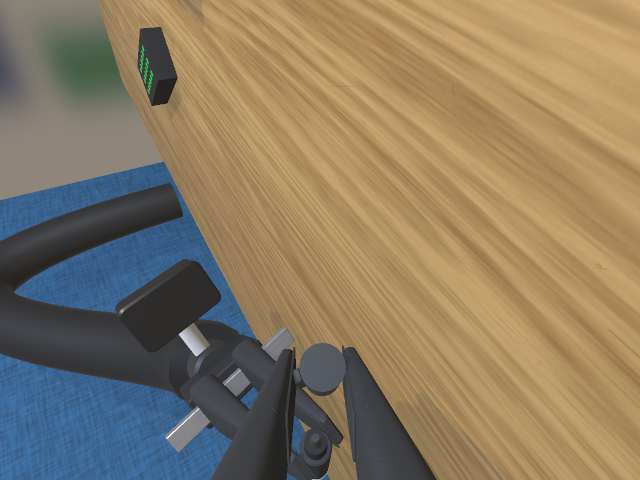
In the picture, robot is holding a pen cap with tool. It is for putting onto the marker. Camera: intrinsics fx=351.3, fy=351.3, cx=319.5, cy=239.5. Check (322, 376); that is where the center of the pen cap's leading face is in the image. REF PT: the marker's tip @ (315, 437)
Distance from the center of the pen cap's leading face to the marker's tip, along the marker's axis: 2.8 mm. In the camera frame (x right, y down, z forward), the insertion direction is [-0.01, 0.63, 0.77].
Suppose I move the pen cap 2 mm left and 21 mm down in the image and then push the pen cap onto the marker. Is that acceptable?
Not yet. Swing the pen cap's back end 13° up in the image, pivoting on its leading end. Then make that move, and push it straight on.
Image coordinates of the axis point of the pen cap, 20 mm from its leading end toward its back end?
(322, 370)
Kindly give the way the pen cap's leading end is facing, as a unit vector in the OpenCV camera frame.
[0.00, 0.44, 0.90]
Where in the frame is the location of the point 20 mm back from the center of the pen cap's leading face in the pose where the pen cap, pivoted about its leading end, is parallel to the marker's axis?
(322, 357)
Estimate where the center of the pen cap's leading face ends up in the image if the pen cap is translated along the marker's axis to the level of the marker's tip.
(322, 378)
